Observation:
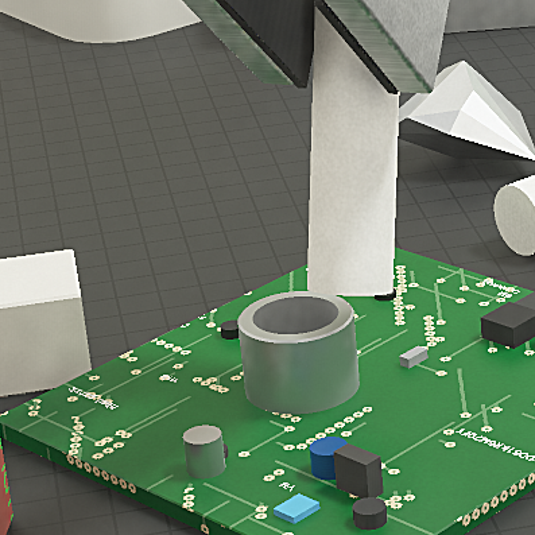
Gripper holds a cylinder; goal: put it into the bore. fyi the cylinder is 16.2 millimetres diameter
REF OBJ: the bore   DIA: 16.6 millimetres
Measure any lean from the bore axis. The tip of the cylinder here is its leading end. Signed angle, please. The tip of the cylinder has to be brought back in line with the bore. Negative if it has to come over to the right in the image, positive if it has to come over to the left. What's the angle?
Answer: -7°
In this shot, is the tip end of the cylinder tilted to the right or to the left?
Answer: It's tilted to the left.
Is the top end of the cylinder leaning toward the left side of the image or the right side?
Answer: Right side
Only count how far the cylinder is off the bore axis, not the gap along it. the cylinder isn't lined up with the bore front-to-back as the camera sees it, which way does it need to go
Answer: back, away from the camera
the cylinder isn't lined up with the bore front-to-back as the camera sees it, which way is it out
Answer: forward, toward the camera
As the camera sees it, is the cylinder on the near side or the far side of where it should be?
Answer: the near side
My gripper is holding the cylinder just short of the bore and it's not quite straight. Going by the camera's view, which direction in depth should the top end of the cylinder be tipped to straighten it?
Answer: Toward the camera
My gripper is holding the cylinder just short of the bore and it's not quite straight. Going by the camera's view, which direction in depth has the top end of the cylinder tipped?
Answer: Away from the camera
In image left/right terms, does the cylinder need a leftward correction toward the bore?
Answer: Yes
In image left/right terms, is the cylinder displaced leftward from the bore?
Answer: No
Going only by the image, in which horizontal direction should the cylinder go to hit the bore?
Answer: Leftward
